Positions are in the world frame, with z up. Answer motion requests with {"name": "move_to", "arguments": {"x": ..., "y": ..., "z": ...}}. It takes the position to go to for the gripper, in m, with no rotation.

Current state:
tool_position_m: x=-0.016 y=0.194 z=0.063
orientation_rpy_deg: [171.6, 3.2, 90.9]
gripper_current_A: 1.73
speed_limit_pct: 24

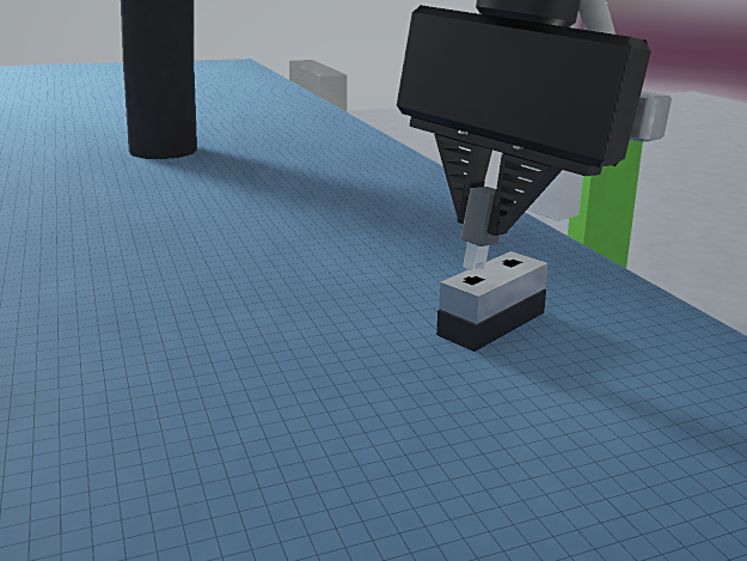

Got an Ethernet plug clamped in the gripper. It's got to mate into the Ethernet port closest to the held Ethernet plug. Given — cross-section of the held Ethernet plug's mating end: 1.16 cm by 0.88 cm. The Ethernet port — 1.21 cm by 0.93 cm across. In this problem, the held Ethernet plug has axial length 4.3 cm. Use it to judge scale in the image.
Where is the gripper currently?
x=-0.016 y=0.194 z=0.063

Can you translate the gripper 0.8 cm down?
{"name": "move_to", "arguments": {"x": -0.016, "y": 0.194, "z": 0.055}}
